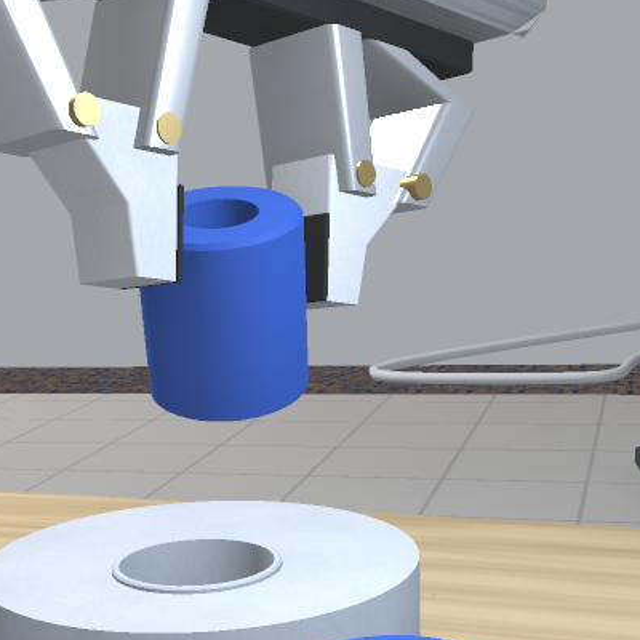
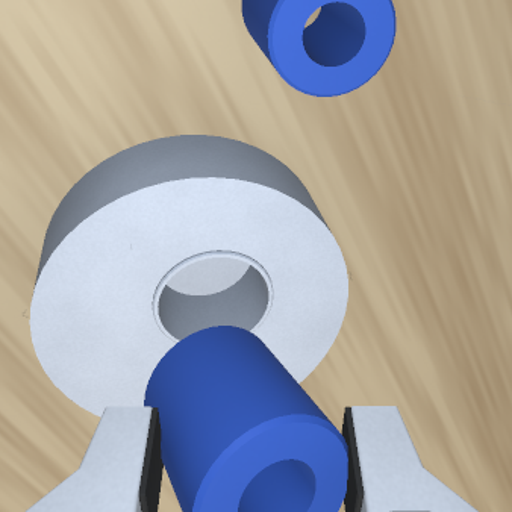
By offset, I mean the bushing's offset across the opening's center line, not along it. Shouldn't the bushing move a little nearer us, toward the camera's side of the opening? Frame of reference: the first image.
No
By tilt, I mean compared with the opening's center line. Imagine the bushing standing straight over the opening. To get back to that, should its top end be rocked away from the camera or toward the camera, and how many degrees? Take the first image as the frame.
Away from the camera, 18 degrees.
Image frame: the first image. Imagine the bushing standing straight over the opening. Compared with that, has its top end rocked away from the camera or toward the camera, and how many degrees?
Toward the camera, 18 degrees.
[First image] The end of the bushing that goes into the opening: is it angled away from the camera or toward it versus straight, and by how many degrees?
Away from the camera, 18°
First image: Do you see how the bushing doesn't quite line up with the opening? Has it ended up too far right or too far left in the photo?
It's ended up too far right.
